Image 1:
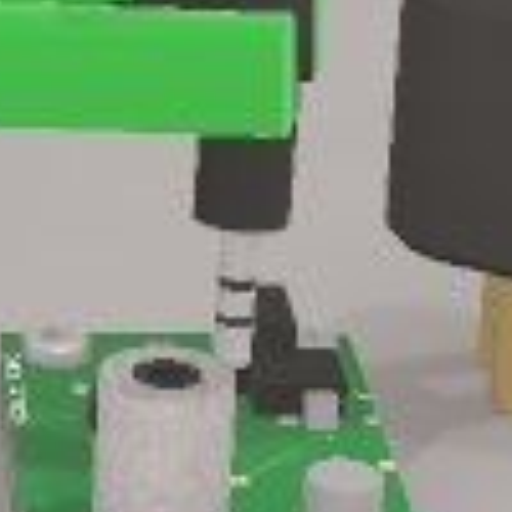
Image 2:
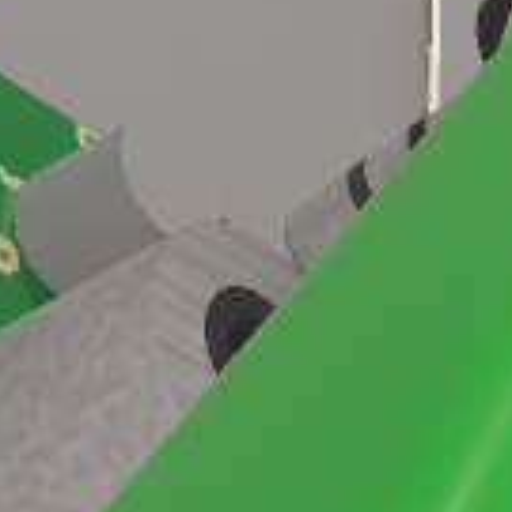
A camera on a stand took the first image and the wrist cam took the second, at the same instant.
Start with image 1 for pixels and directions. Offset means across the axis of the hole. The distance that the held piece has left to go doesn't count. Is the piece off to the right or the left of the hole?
It's off to the right.
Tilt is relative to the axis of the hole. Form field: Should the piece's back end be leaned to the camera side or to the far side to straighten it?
The back end should be leaned 6° to the camera side.
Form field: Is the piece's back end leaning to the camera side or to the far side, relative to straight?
The back end leans 6° to the far side.
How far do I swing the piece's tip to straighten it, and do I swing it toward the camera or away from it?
6°, away from the camera
